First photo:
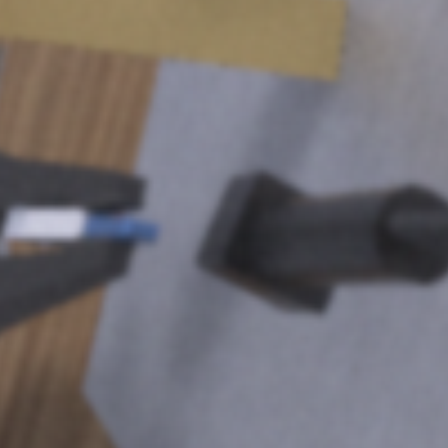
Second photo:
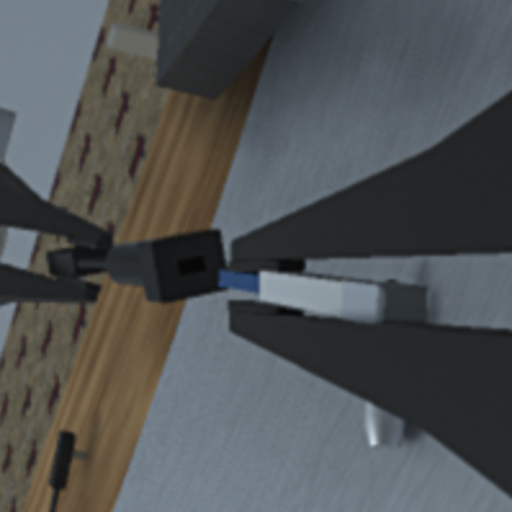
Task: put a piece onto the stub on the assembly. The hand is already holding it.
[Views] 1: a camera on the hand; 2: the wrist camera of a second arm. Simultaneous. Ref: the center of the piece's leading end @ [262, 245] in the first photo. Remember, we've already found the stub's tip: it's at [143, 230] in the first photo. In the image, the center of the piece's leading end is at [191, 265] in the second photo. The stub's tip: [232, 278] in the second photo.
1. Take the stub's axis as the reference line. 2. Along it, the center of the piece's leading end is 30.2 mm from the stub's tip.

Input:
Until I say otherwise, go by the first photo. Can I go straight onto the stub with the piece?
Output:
No. Tilt the piece's back end 2° toward the bottom of the picture, pivoting on its leading end. Roll it 12° anticlockwise, as seen from its back end. Shift the piece 1.5 mm toward the top of the picture and 3.9 mm toward the viewer. Then slide it straight on.
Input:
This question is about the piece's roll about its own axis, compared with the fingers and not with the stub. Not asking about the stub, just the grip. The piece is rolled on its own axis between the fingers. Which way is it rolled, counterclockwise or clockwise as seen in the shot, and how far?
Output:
Clockwise, 25°
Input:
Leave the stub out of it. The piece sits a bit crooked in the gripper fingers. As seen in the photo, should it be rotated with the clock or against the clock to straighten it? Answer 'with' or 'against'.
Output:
against
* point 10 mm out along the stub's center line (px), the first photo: [170, 231]
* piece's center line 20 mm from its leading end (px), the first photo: [335, 240]
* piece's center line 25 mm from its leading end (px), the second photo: [148, 264]
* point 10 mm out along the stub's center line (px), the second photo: [210, 274]
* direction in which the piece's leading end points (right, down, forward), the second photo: [0.25, 0.03, -0.97]
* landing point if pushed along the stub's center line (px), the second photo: [255, 274]
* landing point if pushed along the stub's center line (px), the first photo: [169, 242]
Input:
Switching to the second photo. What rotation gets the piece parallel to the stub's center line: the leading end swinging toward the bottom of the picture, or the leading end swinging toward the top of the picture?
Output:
down
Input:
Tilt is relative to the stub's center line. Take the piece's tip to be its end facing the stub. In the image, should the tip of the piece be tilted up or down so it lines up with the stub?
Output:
down
